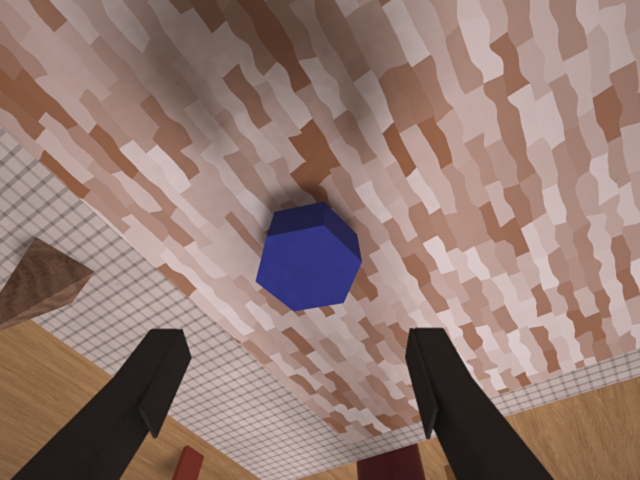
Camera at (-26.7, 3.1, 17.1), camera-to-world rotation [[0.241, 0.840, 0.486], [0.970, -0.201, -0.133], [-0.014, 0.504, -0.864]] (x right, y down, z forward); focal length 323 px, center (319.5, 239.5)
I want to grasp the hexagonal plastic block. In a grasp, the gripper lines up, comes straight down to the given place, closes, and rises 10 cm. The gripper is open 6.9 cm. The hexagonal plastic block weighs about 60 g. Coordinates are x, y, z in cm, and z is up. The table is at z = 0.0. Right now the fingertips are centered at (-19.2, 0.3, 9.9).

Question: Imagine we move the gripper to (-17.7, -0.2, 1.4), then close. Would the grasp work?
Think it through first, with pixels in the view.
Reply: Open fingertips: (245, 246) and (366, 245)
Their height above the table: 1.4 cm
Way in: clear.
The fingers overlap it by 1.6 cm from their tips.
Width at the pads: 5.5 cm
Once gripped, the pads press on it about 10° from head-on.
Weight: about 60 g
Center of mass: (308, 257), 0.7 cm horizontally from the middle of where it's gripped
The pads can hold that.
Answer: Yes

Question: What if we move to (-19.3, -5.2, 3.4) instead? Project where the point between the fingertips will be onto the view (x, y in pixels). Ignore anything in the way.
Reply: (202, 260)
